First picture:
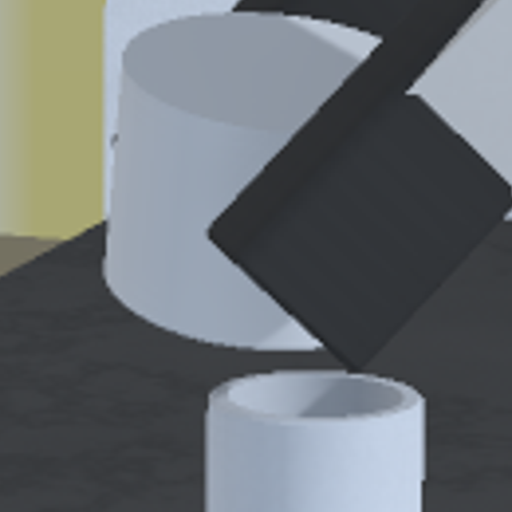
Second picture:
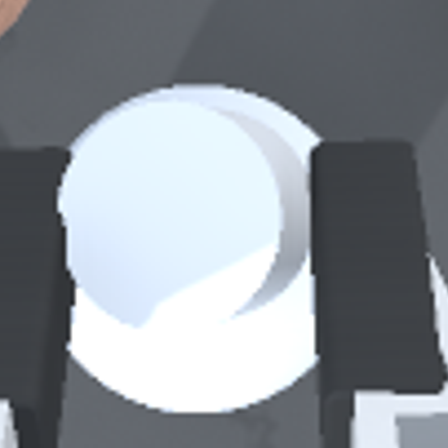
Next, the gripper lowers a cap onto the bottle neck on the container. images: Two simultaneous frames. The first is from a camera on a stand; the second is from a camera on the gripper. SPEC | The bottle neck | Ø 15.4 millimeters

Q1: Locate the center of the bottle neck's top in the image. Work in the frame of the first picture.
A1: (316, 395)
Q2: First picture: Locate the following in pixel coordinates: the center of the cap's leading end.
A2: (255, 285)
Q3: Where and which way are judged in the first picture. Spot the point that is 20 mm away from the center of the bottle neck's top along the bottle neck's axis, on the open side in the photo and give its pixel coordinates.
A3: (320, 119)
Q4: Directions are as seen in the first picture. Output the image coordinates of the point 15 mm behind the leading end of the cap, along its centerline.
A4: (275, 91)
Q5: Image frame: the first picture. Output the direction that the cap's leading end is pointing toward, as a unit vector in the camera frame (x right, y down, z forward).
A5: [-0.12, 0.89, 0.44]
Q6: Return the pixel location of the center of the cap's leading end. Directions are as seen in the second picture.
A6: (214, 214)
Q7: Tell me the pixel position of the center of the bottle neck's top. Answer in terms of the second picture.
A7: (183, 249)
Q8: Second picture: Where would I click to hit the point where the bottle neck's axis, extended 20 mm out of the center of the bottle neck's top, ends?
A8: (172, 251)
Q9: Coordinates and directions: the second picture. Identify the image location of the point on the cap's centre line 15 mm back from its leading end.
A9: (172, 217)
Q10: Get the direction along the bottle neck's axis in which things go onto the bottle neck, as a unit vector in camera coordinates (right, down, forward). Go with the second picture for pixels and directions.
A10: [-0.01, 0.06, 1.00]
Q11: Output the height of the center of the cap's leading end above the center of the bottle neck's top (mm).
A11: 7.4 mm
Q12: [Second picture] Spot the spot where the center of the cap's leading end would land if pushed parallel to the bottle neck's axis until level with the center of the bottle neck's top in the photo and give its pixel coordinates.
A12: (216, 215)
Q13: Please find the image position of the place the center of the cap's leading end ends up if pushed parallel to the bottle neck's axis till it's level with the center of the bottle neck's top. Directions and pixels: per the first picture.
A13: (254, 386)
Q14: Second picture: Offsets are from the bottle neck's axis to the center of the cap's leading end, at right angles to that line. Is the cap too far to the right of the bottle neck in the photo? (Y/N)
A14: Y
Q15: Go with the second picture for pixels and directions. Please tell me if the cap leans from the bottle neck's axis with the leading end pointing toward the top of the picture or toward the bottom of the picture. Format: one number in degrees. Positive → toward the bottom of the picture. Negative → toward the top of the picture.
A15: -2.0
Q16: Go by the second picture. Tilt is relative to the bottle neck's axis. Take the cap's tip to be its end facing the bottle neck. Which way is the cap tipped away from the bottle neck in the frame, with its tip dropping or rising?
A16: rising
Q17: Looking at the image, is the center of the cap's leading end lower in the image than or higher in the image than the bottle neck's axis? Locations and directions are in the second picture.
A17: higher
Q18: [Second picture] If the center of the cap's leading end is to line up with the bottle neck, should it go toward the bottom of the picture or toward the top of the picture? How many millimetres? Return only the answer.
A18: down, 3.7 mm
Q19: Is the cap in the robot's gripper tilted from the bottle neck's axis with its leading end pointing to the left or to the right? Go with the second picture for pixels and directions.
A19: right
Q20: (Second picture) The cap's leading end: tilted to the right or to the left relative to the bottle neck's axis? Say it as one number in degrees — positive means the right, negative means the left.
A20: 13.3
